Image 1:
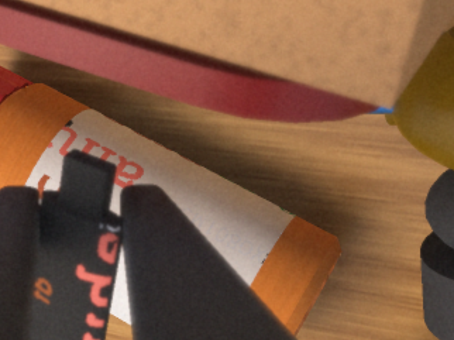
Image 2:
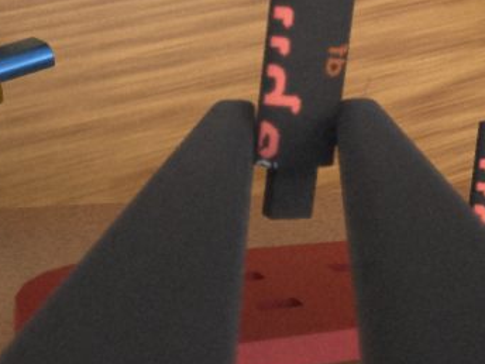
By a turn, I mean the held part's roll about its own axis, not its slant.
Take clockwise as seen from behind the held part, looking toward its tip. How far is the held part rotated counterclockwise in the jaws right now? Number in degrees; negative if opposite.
30
